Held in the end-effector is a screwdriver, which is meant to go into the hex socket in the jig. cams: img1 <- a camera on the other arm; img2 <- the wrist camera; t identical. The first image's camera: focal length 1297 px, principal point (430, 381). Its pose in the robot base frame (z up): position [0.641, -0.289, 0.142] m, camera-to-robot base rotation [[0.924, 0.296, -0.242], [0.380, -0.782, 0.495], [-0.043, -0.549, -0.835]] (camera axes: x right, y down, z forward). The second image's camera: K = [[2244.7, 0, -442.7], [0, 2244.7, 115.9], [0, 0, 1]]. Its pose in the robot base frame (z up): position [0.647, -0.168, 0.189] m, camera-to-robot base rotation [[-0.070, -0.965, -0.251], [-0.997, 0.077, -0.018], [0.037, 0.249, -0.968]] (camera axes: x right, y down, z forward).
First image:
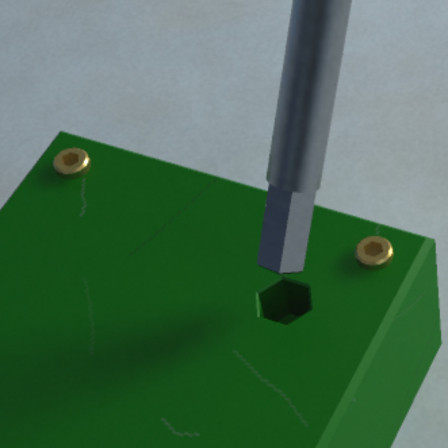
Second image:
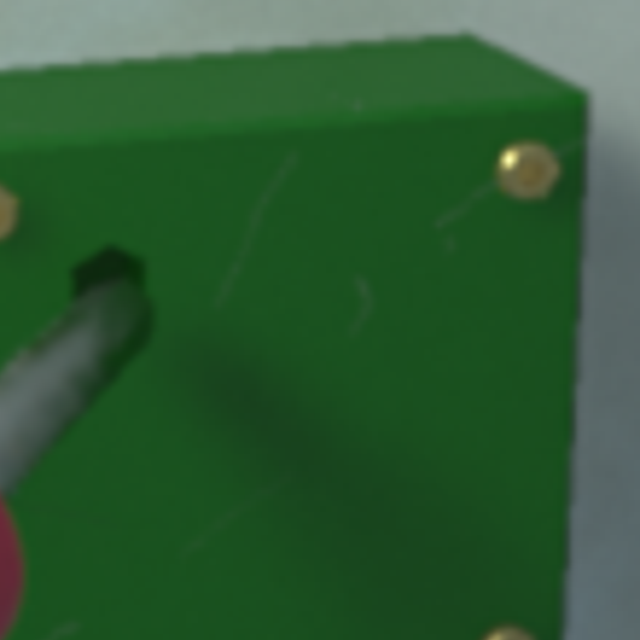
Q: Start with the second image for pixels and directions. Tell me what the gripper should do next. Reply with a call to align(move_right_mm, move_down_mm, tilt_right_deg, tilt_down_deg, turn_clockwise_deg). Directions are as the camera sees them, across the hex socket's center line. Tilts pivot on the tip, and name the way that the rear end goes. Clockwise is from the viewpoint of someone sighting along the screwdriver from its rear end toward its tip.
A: align(0.8, -0.1, 31, 0, -6)
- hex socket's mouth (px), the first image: (283, 300)
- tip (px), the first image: (279, 265)
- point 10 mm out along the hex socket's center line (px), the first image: (271, 245)
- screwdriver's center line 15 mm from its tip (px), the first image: (300, 138)
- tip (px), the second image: (121, 312)
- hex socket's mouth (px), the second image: (111, 287)
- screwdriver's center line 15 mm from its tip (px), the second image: (62, 373)
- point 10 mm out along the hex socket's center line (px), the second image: (148, 331)
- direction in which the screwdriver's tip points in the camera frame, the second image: [0.49, -0.21, 0.84]
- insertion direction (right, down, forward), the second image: [-0.04, -0.25, 0.97]
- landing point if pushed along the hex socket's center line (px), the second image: (101, 289)
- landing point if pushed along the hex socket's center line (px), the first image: (286, 295)
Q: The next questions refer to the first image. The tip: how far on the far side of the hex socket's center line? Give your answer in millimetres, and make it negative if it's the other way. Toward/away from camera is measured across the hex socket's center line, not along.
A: 0.7
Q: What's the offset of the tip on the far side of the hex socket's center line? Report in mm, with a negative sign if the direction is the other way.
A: 0.7
